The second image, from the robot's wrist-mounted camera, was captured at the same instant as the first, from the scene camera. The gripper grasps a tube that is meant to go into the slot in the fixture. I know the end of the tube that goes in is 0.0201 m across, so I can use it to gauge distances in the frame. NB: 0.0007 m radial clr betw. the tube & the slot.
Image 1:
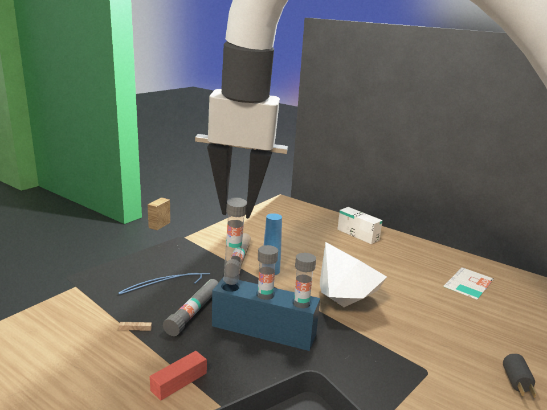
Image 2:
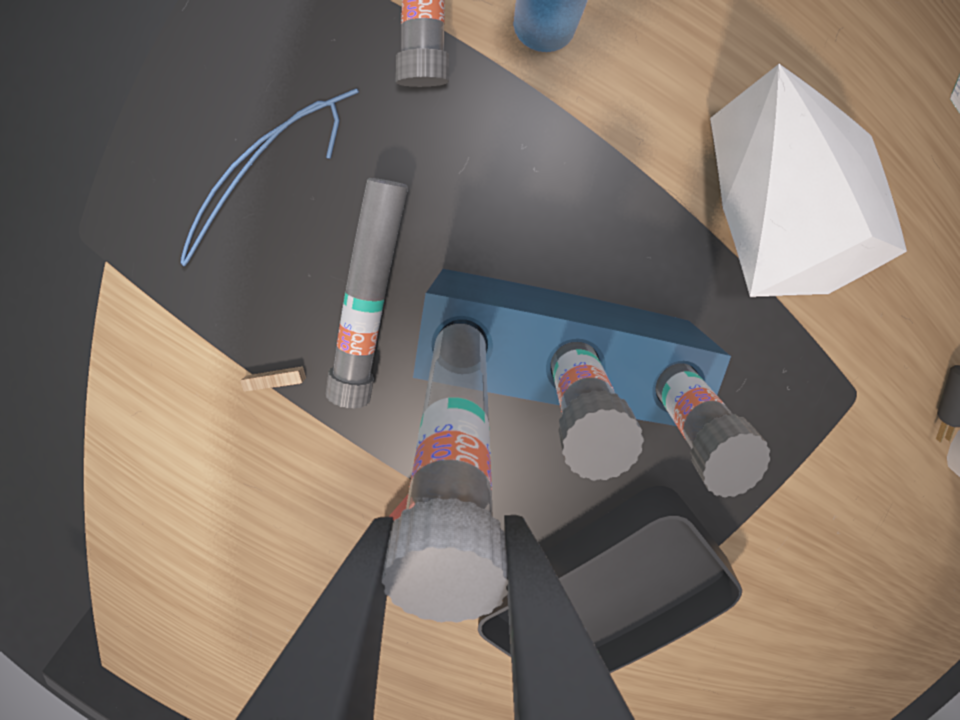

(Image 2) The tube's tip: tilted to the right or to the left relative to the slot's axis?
Left
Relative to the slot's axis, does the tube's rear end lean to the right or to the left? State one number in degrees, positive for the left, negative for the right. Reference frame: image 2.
-4
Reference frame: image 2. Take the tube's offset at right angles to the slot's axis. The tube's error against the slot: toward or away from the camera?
Toward
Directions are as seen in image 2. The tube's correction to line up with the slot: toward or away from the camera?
Away
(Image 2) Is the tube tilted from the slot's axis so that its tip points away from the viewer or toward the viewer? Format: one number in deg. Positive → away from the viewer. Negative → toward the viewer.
-4
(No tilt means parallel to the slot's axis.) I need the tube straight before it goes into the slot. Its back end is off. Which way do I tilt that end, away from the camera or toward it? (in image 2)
Toward the camera.
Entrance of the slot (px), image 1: (230, 286)
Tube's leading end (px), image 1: (231, 280)
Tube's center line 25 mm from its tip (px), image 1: (232, 264)
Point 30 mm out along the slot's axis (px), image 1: (231, 266)
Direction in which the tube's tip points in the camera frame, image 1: [-0.10, 0.88, 0.47]
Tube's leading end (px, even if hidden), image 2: (460, 346)
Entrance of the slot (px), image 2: (462, 345)
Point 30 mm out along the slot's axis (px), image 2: (455, 373)
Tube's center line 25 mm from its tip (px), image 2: (458, 375)
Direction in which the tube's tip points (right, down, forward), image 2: [-0.01, -0.43, 0.90]
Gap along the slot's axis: 7 mm
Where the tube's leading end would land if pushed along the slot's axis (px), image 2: (461, 340)
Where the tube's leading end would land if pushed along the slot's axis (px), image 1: (231, 285)
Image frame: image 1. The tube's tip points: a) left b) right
a
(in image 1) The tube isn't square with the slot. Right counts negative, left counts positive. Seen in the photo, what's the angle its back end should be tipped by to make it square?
2°
